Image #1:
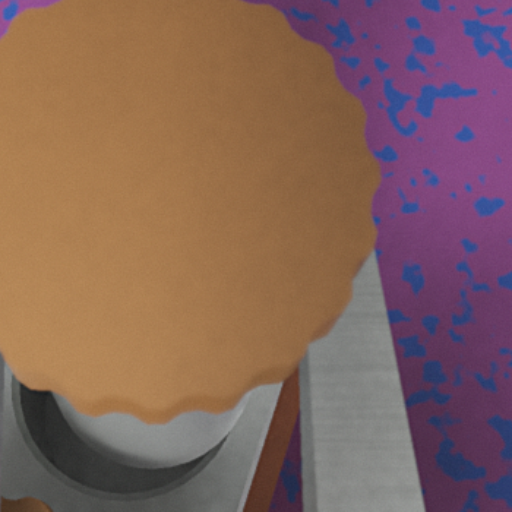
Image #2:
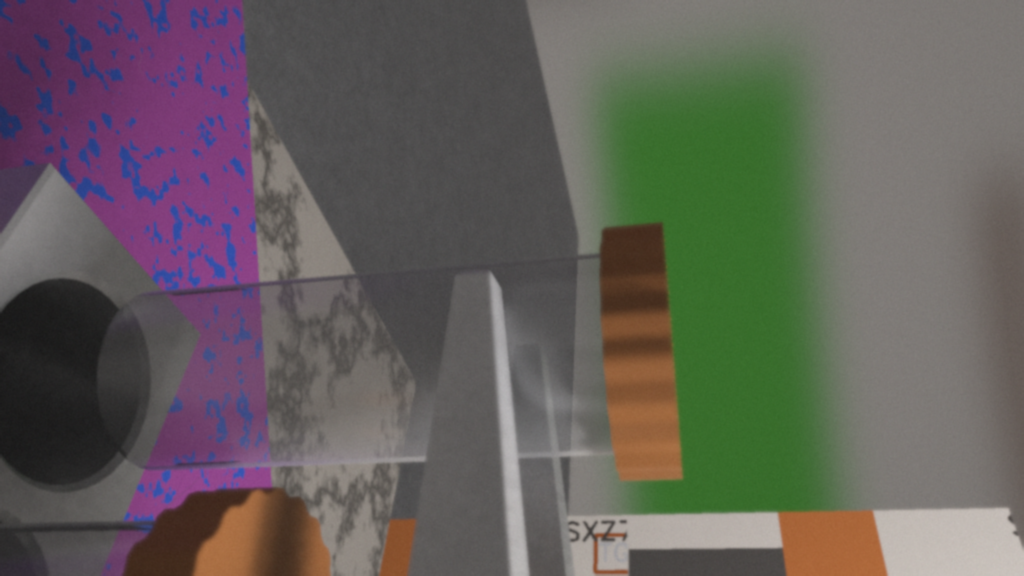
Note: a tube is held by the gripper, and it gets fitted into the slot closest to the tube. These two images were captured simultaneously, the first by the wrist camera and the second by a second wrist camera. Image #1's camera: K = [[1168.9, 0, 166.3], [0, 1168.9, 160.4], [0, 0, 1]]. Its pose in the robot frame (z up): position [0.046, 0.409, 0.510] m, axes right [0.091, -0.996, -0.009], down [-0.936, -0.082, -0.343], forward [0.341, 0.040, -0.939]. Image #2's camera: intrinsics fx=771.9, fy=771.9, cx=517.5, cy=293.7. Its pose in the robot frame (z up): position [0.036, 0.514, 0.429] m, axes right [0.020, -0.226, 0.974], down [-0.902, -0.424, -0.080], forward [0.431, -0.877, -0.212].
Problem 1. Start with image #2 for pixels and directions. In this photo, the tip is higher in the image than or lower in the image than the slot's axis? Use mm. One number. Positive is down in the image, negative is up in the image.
1
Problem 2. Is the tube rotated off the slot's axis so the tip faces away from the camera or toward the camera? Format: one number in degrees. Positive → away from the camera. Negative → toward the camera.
-1.2
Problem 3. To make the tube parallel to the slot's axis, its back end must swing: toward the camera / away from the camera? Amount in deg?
toward, 1.2°
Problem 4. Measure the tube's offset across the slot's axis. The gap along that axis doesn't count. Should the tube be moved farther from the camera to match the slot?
No
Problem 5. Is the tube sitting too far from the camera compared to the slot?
Yes
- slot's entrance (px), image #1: (125, 382)
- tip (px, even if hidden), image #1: (151, 367)
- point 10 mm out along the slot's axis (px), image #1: (122, 370)
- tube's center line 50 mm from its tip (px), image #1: (151, 276)
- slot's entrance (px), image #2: (76, 379)
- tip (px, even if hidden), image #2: (155, 380)
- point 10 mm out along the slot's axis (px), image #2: (132, 375)
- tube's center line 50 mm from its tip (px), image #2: (463, 361)
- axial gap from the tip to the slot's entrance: 11 mm
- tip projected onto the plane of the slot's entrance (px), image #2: (96, 383)
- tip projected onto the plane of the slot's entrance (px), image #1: (153, 380)
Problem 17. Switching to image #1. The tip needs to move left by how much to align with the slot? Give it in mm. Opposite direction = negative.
4
